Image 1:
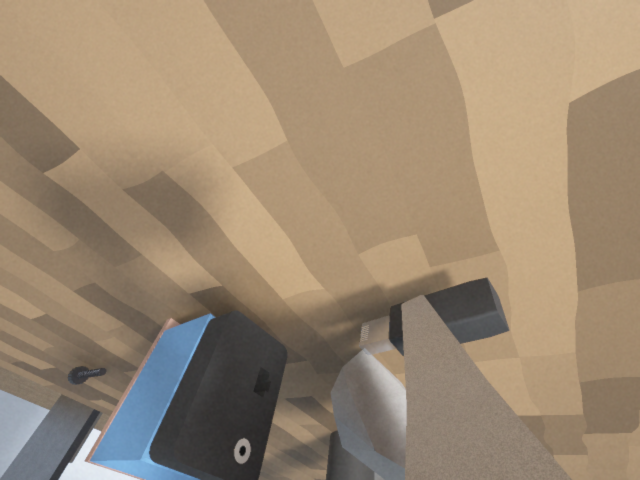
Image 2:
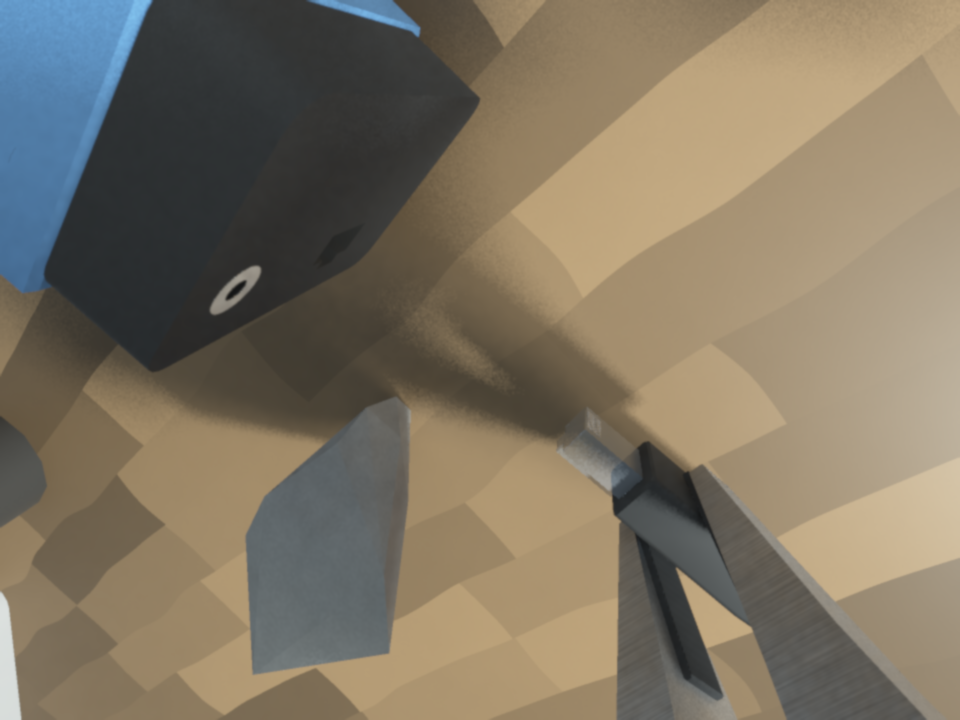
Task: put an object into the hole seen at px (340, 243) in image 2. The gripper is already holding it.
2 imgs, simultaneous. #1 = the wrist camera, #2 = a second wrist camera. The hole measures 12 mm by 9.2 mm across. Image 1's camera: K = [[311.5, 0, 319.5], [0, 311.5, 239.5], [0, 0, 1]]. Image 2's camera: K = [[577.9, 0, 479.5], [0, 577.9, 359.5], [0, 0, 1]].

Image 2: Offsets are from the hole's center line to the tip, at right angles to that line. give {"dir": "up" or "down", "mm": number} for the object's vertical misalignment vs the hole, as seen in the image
{"dir": "up", "mm": 5}
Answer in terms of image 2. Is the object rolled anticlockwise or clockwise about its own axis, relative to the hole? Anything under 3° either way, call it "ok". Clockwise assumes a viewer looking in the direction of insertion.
clockwise
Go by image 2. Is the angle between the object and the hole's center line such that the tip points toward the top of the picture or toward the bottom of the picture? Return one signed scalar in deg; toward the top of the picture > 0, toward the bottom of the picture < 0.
-3
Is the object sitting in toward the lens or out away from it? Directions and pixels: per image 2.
out
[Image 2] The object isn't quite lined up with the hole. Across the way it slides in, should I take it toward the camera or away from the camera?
toward
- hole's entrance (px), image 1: (261, 381)
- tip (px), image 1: (364, 339)
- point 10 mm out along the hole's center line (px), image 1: (277, 379)
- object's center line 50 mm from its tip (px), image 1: (487, 305)
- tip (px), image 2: (574, 427)
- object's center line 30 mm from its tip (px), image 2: (684, 520)
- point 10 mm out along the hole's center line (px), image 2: (382, 282)
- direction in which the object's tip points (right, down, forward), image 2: [-0.76, -0.64, -0.07]
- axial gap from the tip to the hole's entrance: 0.056 m
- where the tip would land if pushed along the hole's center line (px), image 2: (365, 233)
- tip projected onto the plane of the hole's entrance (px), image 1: (268, 360)
